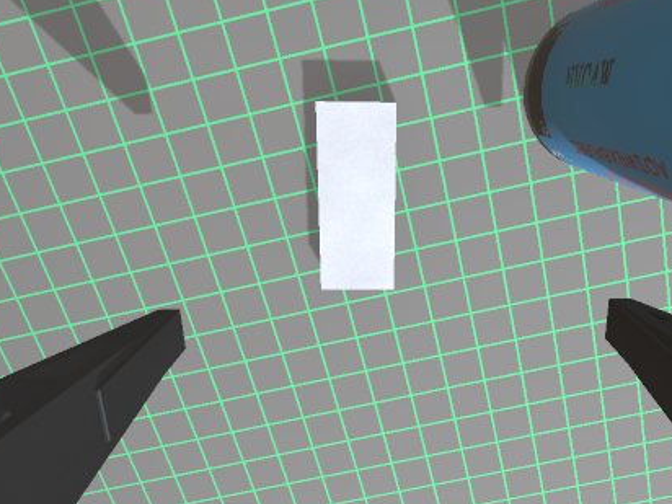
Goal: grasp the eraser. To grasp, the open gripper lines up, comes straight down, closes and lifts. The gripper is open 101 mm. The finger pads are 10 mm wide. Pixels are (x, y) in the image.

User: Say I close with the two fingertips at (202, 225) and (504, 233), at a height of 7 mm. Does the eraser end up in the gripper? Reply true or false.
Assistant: true
